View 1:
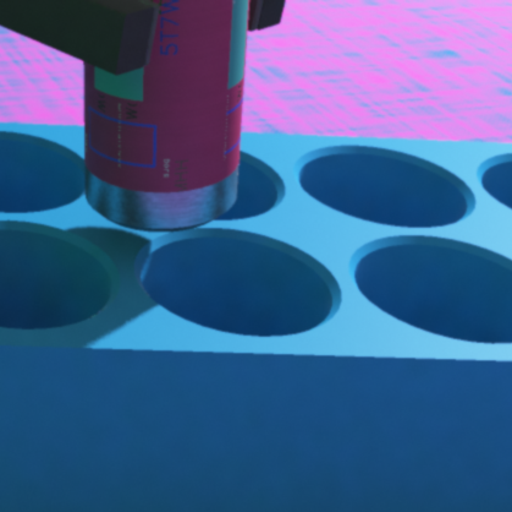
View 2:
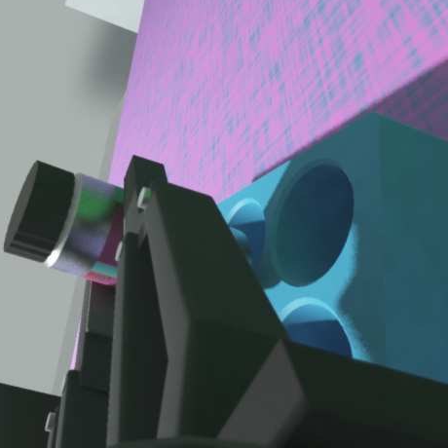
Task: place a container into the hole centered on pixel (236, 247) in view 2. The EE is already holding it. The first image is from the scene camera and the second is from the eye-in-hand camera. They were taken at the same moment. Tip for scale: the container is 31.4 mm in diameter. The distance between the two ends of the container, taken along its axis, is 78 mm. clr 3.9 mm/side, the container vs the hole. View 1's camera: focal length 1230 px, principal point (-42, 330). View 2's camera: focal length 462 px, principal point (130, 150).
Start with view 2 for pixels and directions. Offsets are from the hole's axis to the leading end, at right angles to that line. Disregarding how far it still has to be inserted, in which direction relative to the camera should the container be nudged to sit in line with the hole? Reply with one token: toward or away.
away

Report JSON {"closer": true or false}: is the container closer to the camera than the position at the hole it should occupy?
{"closer": true}

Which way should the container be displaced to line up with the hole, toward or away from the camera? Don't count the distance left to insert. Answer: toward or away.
away

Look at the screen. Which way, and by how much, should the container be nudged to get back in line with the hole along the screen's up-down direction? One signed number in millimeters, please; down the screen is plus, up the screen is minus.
-9.9 mm

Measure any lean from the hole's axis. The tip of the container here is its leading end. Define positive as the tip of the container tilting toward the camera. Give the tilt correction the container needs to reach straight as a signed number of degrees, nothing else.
7

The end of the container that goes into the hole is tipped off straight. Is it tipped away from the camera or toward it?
away

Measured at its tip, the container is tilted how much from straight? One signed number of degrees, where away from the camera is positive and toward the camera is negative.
+7°
